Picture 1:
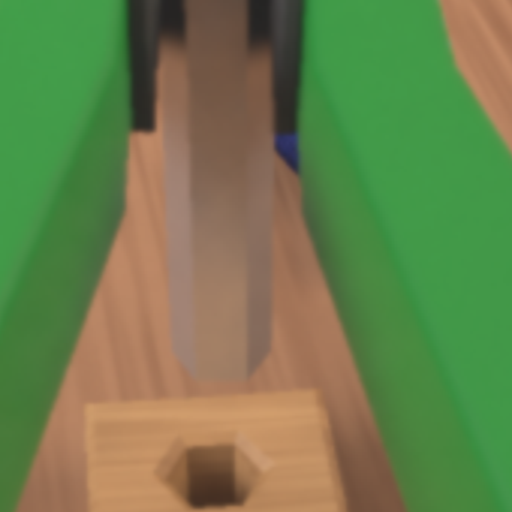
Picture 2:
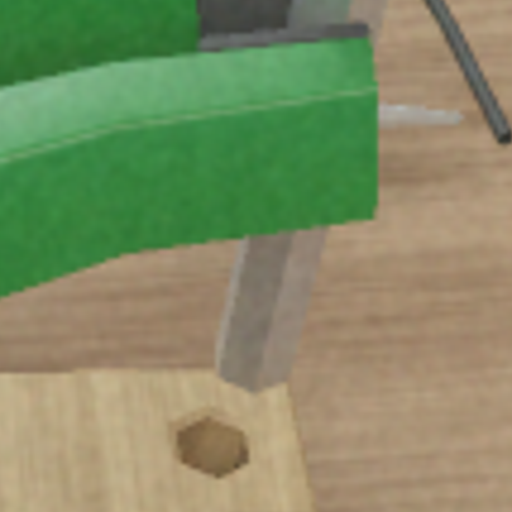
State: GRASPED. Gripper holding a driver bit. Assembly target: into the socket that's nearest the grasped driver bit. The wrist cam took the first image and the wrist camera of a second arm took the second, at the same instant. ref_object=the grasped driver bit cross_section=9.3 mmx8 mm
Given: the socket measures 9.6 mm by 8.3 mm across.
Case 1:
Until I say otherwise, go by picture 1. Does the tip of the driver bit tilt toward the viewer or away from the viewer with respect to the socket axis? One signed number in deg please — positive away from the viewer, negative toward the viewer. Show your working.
If it were straight, the driver bit would be seen about 45° from end-on
It's seen about 45° from end-on
Its top leans 45 - 45 = 0°
Final answer: 0

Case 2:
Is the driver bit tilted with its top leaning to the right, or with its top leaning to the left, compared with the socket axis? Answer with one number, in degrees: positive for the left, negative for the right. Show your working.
Tip at [221, 355]
30 mm back along its center line: [217, 100]
If it were straight, that would be at [217, 100]
The difference has a component of 0.0 px to the right
At about 12.14 px/mm, that's 0.0 / 12.14 = 0.0 mm
Its top leans asin(0.0 / 30) = 0° that way
Final answer: 0

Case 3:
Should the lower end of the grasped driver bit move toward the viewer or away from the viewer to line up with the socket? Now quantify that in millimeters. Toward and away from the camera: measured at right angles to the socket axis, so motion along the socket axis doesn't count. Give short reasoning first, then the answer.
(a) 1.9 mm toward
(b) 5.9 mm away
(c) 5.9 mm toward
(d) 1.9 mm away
Picture 1: tip at [221, 355], socket at [214, 469]
Picture 2: tip at [250, 367], socket at [214, 442]
Let g be the gap along the axis, d the offset away from picture 1's camera, and s the offset to the right in picture 1
s ≈ 1.0 mm
In picture 1 it looks 10.9 mm out along the axis: 0.65 g + 0.76 d = 10.9
In picture 2 it looks 2.1 mm across the axis (right is positive): 0.97 d + 0.23 s = 2.1
Solving: g = 14.5 mm, d = 1.9 mm
Final answer: a
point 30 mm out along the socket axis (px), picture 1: [208, 245]
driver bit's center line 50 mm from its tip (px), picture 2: [335, 17]
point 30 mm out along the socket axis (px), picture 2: [255, 263]
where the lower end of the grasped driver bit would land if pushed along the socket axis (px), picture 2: [231, 449]
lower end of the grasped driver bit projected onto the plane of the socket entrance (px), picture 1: [223, 454]
